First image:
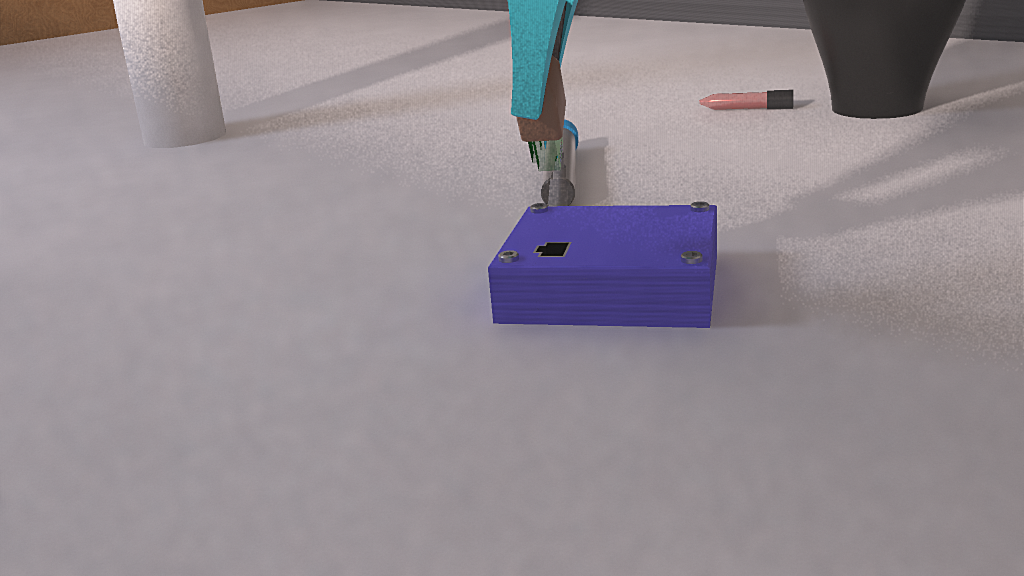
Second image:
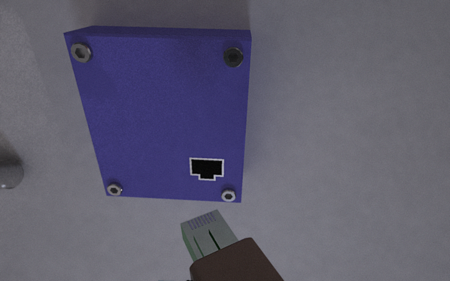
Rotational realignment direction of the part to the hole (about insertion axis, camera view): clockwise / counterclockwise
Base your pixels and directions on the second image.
clockwise
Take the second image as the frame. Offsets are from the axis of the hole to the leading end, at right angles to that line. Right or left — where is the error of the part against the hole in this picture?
Right
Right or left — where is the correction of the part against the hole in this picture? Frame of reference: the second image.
Left
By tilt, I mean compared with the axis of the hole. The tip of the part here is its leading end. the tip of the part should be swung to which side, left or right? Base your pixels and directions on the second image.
right
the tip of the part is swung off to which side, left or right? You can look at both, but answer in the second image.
left
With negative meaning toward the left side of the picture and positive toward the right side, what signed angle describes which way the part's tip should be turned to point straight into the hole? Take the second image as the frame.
+30°
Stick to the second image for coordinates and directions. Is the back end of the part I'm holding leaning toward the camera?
Yes.
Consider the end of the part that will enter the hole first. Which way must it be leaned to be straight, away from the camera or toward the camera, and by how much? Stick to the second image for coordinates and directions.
Toward the camera, 6°
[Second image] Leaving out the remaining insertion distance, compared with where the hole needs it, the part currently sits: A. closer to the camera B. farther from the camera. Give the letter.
A
